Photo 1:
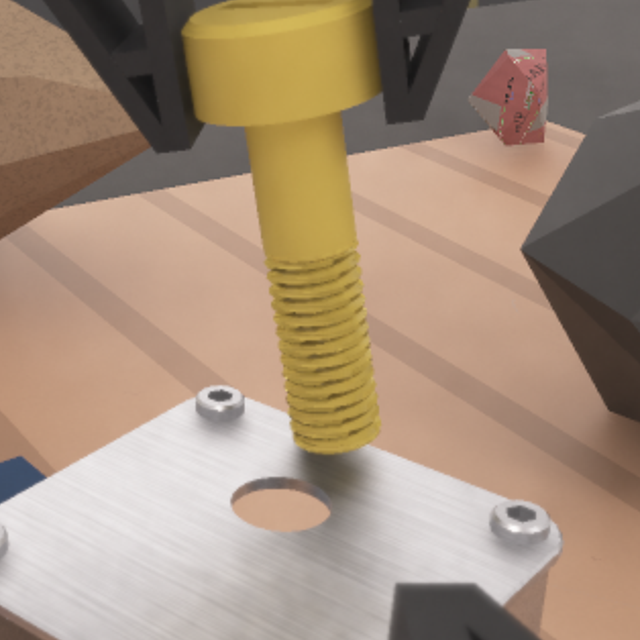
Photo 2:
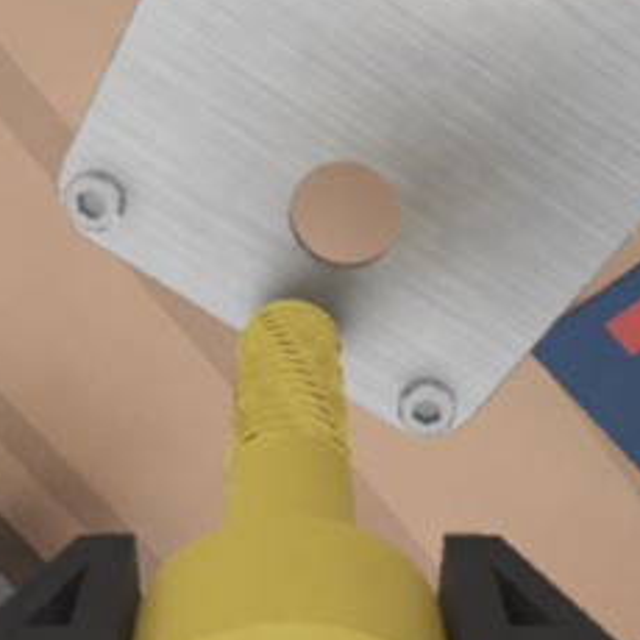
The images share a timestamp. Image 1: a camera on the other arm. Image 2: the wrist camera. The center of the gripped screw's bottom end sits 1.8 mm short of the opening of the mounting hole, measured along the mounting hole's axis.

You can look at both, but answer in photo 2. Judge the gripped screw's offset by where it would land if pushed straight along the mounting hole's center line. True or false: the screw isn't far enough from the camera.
False
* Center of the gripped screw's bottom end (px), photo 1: (336,434)
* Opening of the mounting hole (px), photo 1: (281,503)
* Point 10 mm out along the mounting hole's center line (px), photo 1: (284,432)
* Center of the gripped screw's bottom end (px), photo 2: (289,343)
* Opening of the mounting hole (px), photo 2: (344,216)
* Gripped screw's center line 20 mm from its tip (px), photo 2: (289,441)
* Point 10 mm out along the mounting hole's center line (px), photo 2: (331,250)
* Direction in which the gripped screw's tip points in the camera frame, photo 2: [0.00, -0.50, 0.87]
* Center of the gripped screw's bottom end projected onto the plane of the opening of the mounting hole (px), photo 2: (292,336)
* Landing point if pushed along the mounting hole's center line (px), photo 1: (335,446)
